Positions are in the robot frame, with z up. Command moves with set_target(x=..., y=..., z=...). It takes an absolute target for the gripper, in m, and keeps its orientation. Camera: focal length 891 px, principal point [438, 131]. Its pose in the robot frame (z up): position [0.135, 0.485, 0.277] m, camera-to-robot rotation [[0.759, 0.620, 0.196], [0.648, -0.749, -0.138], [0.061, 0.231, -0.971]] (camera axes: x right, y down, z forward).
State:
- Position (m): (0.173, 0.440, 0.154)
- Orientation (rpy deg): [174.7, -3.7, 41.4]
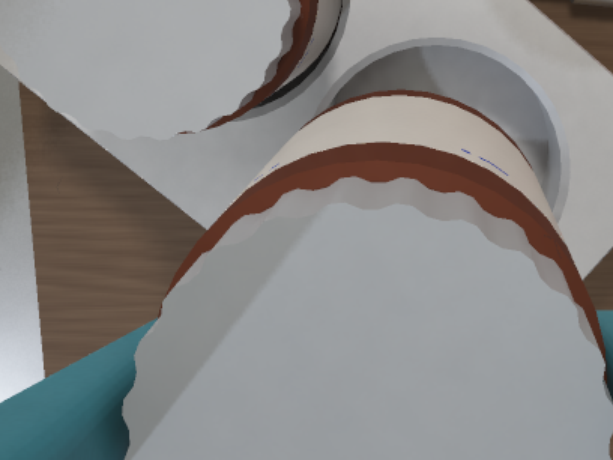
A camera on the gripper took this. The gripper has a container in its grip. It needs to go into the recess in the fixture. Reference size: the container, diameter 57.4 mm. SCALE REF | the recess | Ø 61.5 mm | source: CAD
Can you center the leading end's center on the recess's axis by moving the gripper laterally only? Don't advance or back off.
set_target(x=0.176, y=0.446, z=0.154)
